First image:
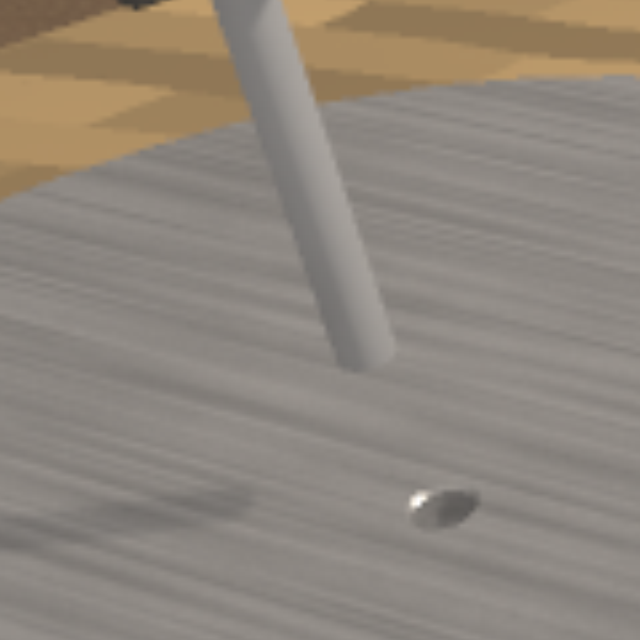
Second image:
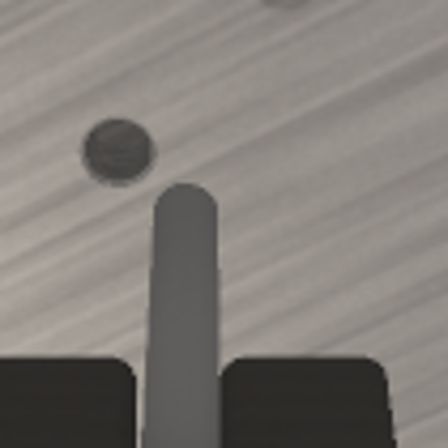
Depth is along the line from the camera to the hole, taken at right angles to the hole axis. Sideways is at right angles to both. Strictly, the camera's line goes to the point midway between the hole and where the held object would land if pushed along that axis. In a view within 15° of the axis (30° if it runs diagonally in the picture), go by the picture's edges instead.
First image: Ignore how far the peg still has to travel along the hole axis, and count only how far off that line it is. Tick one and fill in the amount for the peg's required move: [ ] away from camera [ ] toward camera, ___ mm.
Toward camera, 5.6 mm

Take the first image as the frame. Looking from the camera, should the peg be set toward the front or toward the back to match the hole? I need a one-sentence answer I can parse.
It should be set toward the front.

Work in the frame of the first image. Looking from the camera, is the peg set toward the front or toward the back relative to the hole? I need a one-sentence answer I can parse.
It is set toward the back.

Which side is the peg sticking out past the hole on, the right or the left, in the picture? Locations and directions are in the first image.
left

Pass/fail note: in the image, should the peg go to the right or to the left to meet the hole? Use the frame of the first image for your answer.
To the right

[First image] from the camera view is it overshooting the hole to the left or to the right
to the left
